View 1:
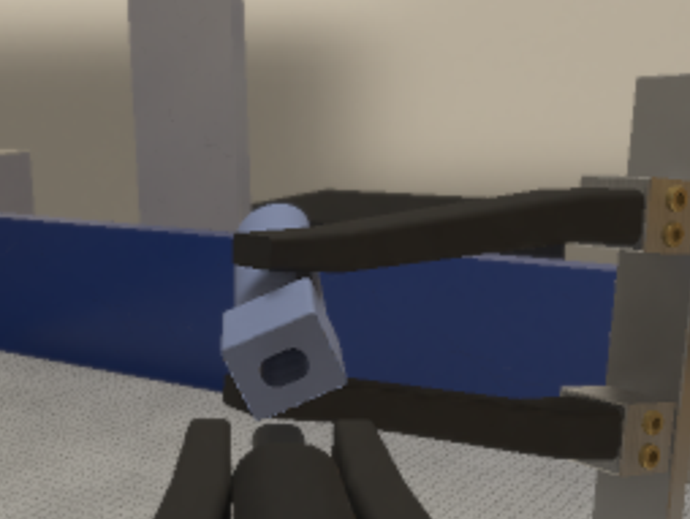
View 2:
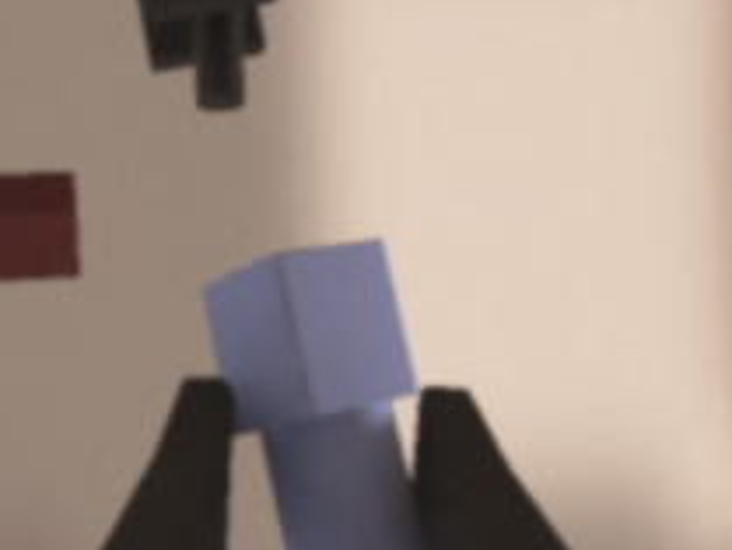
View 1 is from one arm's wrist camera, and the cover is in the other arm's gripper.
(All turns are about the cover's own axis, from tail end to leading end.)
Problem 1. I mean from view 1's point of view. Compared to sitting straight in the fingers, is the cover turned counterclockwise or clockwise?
Counterclockwise

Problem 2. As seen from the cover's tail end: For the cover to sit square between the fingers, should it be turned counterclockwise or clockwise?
Counterclockwise

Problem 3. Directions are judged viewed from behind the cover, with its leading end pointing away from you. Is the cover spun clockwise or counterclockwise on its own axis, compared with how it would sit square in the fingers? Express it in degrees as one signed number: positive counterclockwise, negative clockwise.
-29

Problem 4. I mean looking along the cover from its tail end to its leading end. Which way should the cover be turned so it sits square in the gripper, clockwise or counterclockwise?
Counterclockwise
